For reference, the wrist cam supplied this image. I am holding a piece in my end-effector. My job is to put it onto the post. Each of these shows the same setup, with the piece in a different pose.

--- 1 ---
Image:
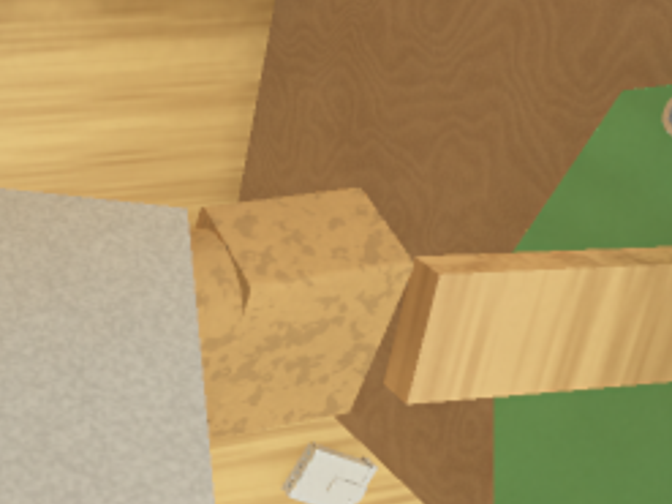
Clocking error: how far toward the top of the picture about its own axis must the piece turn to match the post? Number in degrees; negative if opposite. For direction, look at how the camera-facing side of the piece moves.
19
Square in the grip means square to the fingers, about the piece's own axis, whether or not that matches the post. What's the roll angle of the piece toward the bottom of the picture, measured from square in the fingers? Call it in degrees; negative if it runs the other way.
0
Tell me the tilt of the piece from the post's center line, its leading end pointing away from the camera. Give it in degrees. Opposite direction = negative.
-3
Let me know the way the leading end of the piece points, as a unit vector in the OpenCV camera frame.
[0.94, -0.14, 0.32]

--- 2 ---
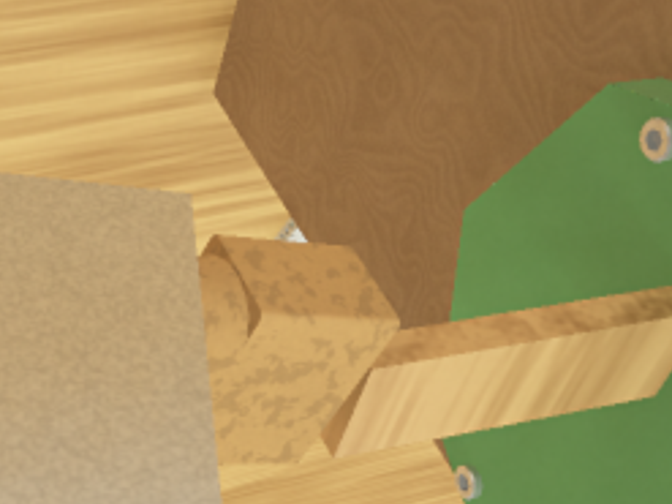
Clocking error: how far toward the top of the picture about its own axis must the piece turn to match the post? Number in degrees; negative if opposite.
0
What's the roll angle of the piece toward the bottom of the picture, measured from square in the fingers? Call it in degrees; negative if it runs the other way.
0
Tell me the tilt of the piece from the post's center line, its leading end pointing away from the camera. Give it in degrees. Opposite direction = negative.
13
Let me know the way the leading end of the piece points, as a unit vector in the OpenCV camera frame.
[0.87, 0.05, 0.50]

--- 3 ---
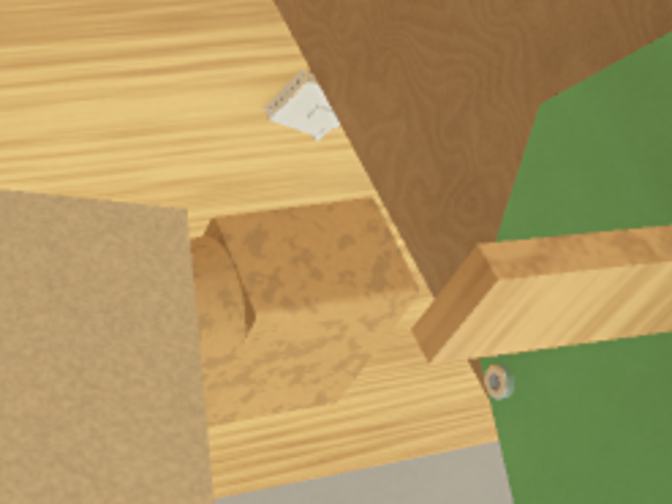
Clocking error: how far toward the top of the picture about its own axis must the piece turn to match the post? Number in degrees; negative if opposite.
3
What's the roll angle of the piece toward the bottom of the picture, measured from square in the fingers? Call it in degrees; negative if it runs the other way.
12
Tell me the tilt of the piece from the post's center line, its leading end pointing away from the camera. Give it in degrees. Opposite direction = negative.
-4
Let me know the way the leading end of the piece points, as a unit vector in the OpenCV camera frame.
[0.94, -0.14, 0.32]

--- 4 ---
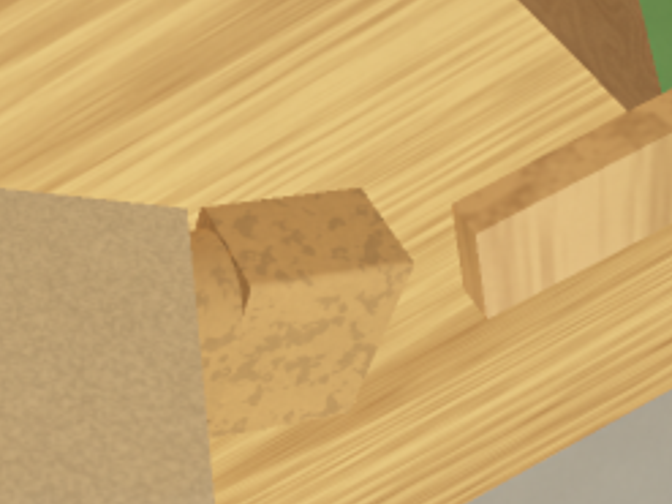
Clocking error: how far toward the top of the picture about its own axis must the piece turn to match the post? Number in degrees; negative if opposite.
0
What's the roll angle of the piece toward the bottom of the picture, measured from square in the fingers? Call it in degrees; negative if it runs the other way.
0
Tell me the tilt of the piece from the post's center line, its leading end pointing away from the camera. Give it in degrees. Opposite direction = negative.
23
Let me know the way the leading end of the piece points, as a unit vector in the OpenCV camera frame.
[0.94, -0.14, 0.32]

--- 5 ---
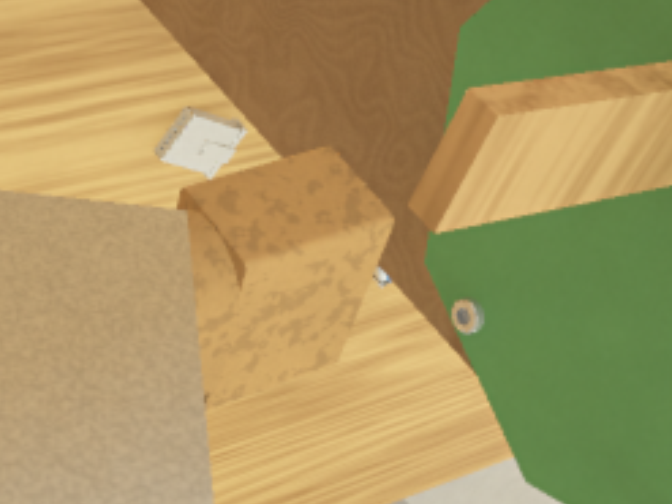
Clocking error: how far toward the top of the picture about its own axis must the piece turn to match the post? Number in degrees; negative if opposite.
1
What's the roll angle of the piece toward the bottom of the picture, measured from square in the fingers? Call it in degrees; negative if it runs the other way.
2
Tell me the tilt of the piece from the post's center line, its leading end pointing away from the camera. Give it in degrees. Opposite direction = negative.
-6
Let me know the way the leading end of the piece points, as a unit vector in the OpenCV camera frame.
[0.88, -0.28, 0.39]
